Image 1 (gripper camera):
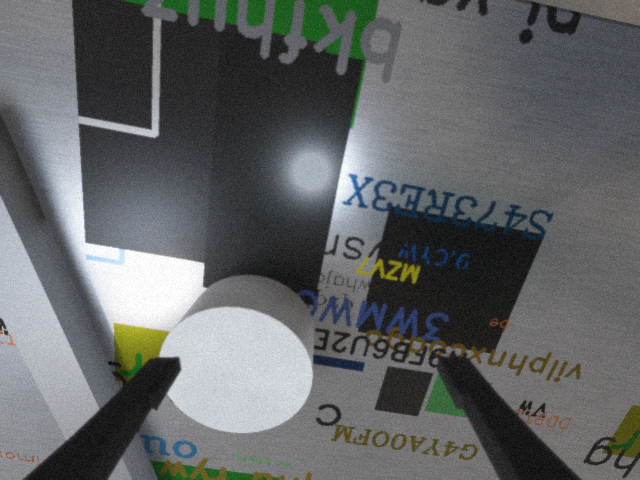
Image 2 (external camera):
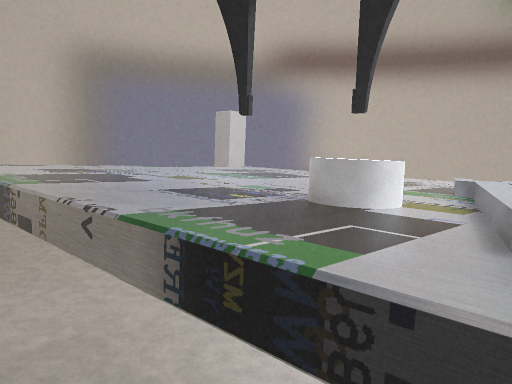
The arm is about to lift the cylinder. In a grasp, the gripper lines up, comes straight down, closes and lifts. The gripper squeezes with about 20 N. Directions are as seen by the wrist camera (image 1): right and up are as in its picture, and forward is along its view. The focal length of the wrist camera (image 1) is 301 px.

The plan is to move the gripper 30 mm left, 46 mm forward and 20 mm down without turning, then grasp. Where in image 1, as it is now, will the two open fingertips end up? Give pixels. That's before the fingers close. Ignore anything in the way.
[160, 365] and [326, 364]

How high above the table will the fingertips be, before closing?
18 mm

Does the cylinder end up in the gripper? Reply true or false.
true

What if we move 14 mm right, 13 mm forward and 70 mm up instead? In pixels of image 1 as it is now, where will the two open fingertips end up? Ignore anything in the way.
[241, 134] and [464, 133]

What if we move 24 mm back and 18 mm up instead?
[127, 325] and [482, 324]

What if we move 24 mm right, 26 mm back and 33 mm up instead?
[241, 251] and [609, 249]

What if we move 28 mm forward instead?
[215, 332] and [408, 332]

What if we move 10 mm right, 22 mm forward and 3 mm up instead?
[236, 328] and [439, 328]

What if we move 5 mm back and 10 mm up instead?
[173, 331] and [443, 331]
